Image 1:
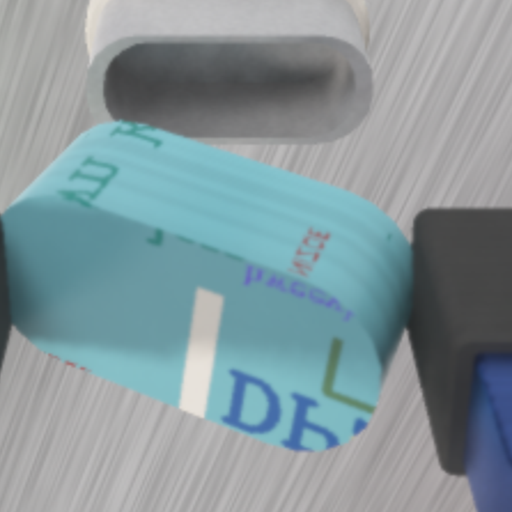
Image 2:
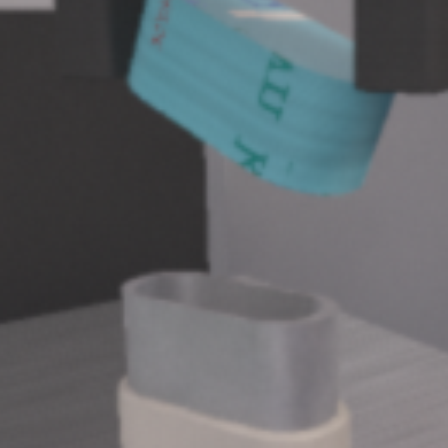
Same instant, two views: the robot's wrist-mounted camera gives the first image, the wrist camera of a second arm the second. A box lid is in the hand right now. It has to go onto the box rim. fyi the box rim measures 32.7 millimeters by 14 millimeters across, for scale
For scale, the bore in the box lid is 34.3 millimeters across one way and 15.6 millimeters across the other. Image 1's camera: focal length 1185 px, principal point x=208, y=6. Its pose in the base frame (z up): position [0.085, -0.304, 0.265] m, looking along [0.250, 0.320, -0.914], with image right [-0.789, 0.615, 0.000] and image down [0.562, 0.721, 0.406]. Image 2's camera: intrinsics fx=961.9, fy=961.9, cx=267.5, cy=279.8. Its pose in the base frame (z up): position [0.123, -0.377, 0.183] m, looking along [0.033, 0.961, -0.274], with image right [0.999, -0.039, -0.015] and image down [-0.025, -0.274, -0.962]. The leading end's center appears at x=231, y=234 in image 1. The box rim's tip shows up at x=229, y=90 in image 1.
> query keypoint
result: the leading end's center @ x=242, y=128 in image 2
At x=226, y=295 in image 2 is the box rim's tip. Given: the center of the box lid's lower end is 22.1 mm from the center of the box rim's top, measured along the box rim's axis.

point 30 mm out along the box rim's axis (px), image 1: x=234, y=246
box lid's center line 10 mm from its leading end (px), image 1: x=193, y=293
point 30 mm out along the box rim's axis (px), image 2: x=220, y=69
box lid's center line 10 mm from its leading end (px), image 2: x=263, y=57
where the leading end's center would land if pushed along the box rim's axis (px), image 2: x=245, y=288
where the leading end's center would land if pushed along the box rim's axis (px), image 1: x=228, y=123
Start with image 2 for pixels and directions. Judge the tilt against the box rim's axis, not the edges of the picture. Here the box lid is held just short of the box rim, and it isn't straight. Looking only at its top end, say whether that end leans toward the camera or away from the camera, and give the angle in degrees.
Toward the camera, 14°
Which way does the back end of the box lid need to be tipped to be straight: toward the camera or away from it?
The back end needs to be tipped away from the camera.
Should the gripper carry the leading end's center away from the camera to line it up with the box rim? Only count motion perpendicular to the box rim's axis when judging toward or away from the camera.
no
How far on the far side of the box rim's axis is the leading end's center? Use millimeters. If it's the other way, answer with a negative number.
3.3
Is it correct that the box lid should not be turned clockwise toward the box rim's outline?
Yes
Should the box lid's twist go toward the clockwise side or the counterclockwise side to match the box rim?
counterclockwise
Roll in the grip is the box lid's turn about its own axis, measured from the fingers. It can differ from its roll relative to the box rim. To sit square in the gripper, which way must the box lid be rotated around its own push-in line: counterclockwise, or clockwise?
It must be rotated counterclockwise, by 8 degrees.
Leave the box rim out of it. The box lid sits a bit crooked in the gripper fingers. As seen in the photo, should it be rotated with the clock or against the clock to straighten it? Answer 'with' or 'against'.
against
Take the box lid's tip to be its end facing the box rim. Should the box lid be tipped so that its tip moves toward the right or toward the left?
Its tip should move toward the right.
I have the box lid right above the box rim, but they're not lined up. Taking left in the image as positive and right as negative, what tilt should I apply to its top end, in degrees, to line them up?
17°
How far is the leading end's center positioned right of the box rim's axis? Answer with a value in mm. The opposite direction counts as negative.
2.7
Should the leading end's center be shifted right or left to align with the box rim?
left
